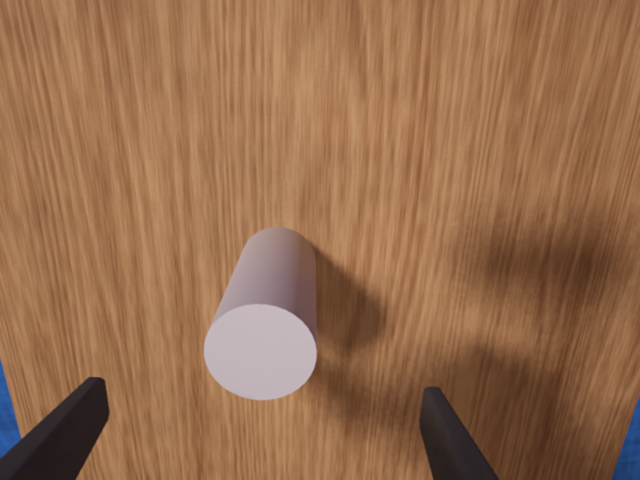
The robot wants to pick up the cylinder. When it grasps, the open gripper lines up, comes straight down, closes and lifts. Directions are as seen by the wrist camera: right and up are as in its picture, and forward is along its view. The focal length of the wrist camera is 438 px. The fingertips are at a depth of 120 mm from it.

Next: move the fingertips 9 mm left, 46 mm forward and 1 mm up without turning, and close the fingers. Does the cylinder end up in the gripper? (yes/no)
no

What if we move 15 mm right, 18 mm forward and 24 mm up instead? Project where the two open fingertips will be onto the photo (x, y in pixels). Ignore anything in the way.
[182, 299] and [453, 308]

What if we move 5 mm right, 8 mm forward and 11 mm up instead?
[137, 348] and [432, 357]

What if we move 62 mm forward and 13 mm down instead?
[180, 375] and [387, 381]

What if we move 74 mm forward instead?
[188, 336] and [383, 342]

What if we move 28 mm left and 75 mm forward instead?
[127, 336] and [321, 342]

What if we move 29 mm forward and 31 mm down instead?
[148, 457] and [402, 463]

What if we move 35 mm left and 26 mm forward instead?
[40, 368] and [299, 375]
